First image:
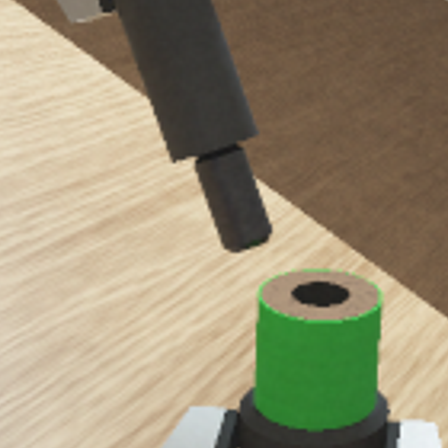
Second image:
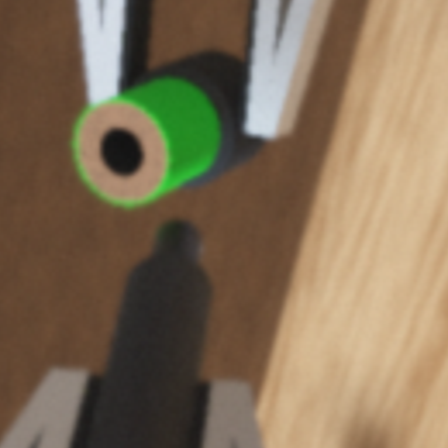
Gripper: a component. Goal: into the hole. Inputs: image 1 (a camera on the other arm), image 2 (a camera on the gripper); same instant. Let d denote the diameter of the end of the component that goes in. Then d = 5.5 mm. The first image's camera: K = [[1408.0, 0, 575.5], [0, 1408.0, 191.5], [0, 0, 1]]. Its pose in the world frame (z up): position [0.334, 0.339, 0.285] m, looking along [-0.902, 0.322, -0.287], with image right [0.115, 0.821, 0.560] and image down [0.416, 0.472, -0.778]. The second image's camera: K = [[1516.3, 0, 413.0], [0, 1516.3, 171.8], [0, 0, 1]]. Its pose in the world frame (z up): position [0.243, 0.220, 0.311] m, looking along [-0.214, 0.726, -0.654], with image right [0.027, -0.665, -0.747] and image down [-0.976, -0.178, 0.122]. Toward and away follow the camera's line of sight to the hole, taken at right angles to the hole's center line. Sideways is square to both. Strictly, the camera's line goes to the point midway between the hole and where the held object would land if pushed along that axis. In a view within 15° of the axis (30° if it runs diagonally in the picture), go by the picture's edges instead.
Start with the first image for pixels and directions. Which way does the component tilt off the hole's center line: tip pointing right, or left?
Right
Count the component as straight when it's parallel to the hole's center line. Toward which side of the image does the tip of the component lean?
Right
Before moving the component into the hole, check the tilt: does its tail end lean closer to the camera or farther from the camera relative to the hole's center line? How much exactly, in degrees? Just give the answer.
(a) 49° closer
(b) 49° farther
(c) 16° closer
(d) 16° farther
d
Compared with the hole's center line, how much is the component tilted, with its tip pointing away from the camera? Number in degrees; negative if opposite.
-16
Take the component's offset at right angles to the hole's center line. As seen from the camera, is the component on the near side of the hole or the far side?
far
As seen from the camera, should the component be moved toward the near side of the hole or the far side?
near
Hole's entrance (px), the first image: [320, 294]
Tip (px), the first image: [250, 246]
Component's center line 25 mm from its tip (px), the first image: [169, 19]
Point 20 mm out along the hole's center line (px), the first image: [330, 105]
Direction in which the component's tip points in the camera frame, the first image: [0.30, 0.94, 0.15]
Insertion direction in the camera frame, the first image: [-0.11, 0.93, 0.35]
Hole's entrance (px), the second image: [121, 152]
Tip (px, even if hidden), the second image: [180, 236]
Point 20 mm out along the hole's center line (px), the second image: [18, 198]
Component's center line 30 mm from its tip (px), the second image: [147, 401]
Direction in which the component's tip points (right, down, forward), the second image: [-0.03, -0.49, 0.87]
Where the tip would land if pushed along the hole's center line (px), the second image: [184, 233]
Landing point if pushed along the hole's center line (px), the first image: [250, 255]
